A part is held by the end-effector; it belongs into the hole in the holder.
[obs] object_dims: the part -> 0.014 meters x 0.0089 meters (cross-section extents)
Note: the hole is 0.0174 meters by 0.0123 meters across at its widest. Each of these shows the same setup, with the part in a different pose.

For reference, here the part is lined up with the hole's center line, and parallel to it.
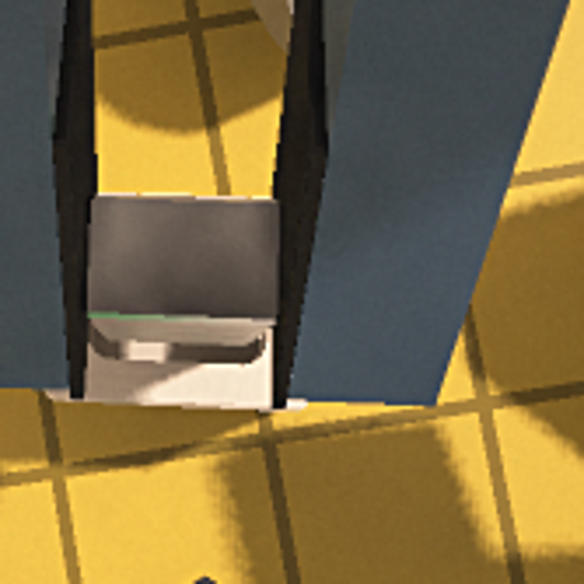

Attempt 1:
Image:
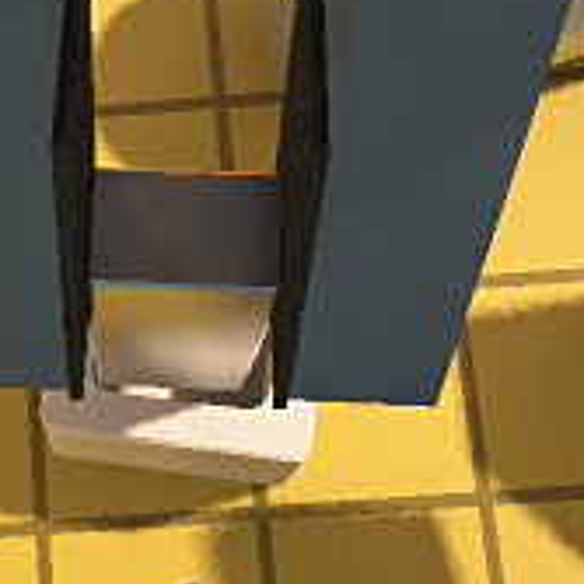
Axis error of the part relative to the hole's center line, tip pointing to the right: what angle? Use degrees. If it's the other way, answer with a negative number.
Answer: 0

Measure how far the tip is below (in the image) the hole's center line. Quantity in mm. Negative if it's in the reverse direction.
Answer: +0.7

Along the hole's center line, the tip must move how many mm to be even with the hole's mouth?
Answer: Hard to tell when looking along the axis: roughly 0 to 10 mm. A look from the side would settle it.

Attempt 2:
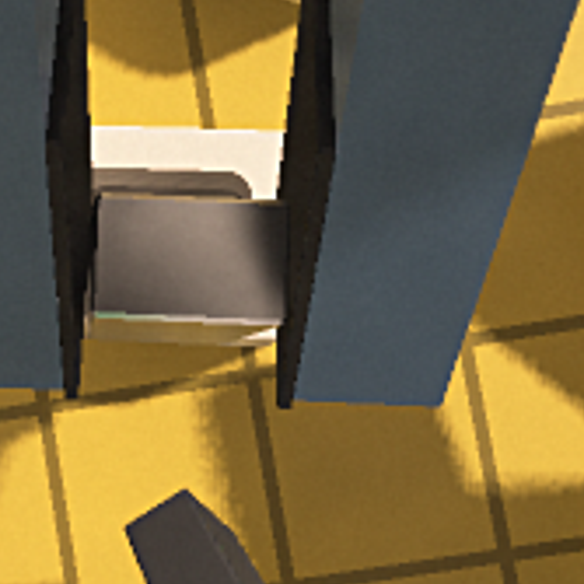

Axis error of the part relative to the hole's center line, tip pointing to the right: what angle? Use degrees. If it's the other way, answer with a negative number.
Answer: -4

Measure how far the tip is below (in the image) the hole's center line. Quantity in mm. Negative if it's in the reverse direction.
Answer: +6.9

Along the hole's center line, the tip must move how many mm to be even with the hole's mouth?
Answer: Hard to tell when looking along the axis: roughly 0 to 13 mm. A look from the side would settle it.

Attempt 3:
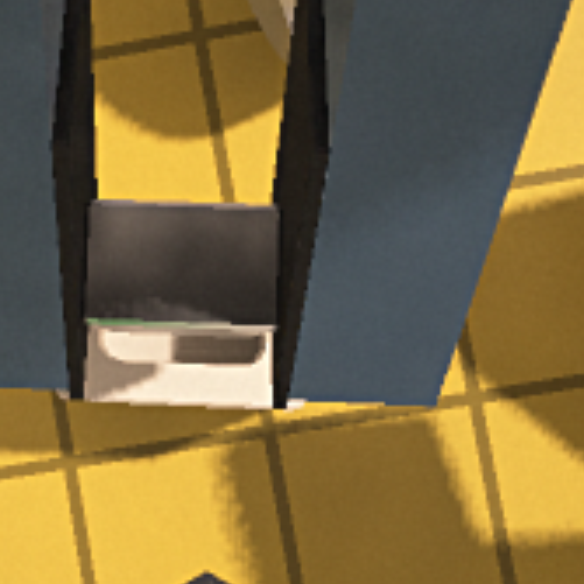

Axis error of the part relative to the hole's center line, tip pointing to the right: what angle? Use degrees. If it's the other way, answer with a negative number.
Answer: 0

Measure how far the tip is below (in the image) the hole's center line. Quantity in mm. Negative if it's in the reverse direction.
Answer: -1.1

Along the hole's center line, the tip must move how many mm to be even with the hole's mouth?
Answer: Hard to tell when looking along the axis: roughly 4 to 20 mm. A look from the side would settle it.

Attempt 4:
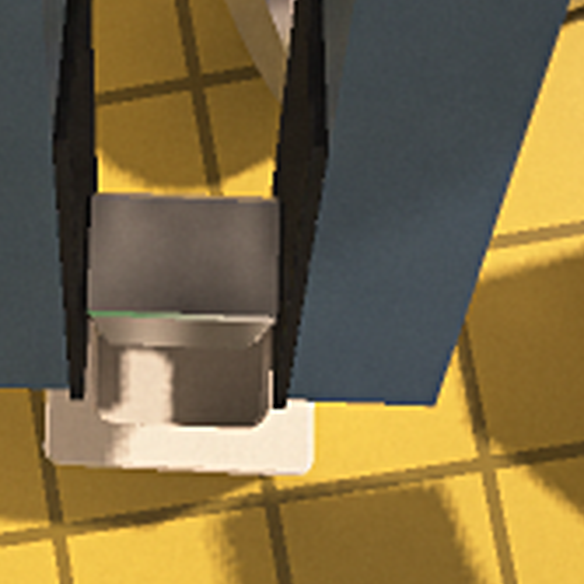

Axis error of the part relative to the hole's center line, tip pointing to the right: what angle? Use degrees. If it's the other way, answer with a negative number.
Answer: 0

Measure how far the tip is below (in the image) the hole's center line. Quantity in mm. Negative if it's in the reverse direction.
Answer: -5.9

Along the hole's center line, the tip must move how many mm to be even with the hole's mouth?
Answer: Hard to tell when looking along the axis: roughly 0 to 12 mm. A look from the side would settle it.

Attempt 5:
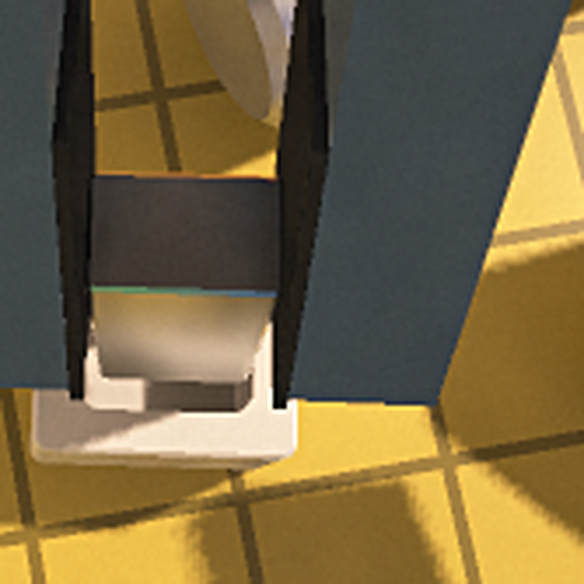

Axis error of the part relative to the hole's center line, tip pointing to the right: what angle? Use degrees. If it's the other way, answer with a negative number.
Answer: +5

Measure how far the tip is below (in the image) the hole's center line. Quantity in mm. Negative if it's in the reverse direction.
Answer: -0.7

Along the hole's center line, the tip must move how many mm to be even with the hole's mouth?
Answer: Hard to tell when looking along the axis: roughly 0 to 14 mm. A look from the side would settle it.

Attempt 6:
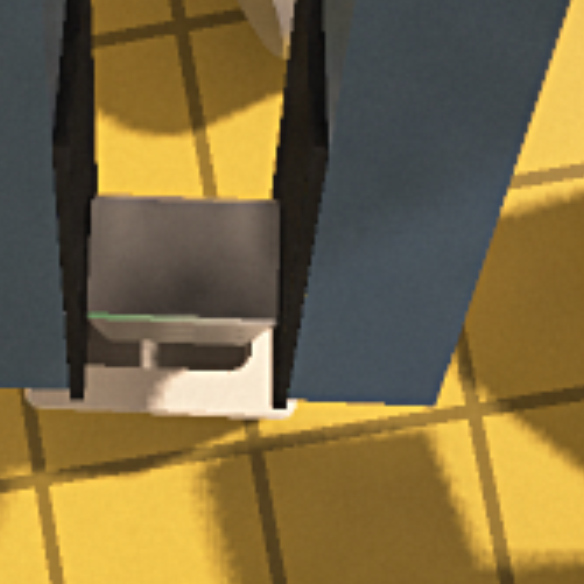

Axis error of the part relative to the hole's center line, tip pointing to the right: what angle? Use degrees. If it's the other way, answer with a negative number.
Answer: 0

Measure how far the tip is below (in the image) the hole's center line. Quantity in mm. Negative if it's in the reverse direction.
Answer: -0.8

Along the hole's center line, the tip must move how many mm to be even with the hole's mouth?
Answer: Hard to tell when looking along the axis: roughly 0 to 9 mm. A look from the side would settle it.

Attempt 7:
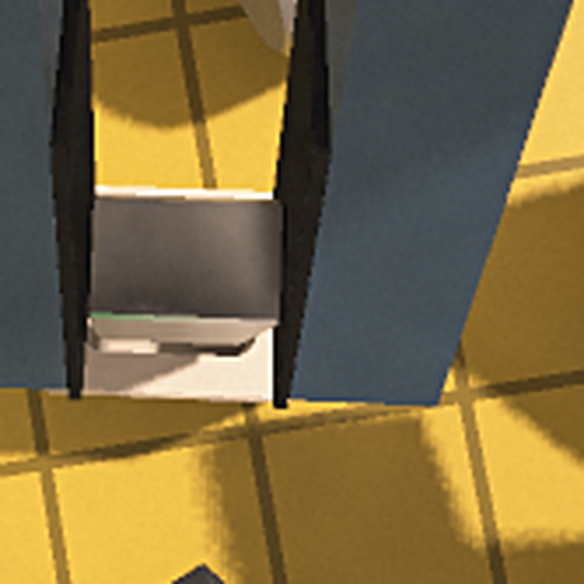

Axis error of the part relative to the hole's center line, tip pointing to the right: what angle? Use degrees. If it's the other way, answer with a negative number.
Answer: 0

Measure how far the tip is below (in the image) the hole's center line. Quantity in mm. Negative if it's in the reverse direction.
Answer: +0.7

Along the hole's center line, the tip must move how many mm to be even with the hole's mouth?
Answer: Hard to tell when looking along the axis: roughly 0 to 13 mm. A look from the side would settle it.
